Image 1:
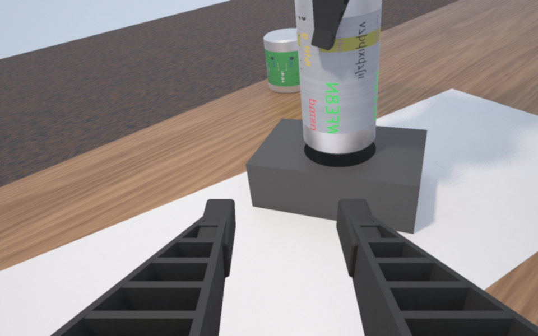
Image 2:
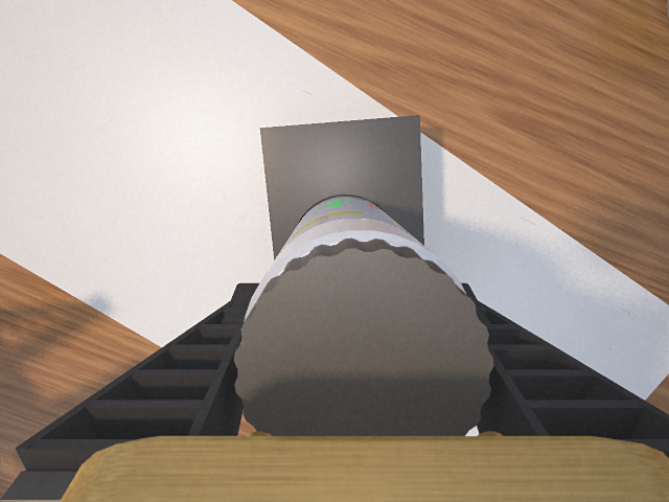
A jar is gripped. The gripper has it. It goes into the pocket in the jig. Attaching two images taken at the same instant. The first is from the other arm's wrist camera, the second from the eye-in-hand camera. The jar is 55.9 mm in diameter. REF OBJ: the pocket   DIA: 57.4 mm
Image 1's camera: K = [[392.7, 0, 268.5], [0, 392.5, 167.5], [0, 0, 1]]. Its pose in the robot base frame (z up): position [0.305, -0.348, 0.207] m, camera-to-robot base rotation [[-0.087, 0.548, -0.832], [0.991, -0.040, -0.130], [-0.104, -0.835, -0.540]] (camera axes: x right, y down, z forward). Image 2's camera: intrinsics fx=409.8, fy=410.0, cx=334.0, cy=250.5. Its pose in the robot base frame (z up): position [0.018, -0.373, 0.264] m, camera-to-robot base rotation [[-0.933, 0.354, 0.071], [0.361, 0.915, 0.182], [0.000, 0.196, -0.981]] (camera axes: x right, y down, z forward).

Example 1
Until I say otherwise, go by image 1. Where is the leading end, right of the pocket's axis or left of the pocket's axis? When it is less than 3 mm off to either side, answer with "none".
none
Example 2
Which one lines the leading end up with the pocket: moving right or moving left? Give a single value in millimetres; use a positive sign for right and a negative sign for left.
0.2
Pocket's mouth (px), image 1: [339, 147]
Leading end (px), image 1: [339, 137]
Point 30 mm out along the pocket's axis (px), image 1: [339, 114]
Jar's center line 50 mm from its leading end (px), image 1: [338, 77]
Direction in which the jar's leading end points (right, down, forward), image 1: [0.10, 0.84, 0.54]
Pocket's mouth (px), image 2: [345, 246]
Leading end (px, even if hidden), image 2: [345, 249]
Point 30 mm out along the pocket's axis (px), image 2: [346, 258]
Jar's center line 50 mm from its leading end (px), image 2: [348, 273]
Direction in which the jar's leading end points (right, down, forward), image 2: [0.00, -0.19, 0.98]
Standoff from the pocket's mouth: 9.7 mm
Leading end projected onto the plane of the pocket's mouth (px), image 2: [345, 246]
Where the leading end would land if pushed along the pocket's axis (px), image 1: [339, 147]
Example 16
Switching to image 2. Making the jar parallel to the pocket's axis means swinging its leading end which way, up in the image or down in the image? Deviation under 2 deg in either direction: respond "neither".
neither
